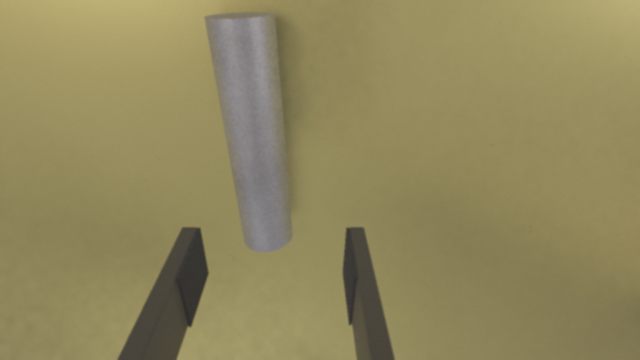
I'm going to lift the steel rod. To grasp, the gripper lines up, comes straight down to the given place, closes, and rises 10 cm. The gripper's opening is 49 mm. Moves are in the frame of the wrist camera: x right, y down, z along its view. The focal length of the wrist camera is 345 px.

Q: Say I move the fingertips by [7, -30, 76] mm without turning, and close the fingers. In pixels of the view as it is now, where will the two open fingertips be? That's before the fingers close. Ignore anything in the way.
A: [261, 171] and [347, 172]

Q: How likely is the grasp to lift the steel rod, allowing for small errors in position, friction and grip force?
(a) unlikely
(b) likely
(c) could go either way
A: a

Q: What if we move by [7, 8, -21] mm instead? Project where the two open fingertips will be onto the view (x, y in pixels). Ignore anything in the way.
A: [206, 293] and [373, 292]

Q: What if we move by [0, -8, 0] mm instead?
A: [205, 228] and [344, 228]

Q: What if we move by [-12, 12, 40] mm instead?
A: [207, 259] and [312, 259]

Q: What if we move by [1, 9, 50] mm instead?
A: [240, 249] and [338, 249]

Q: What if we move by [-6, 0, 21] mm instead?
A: [207, 240] and [325, 240]
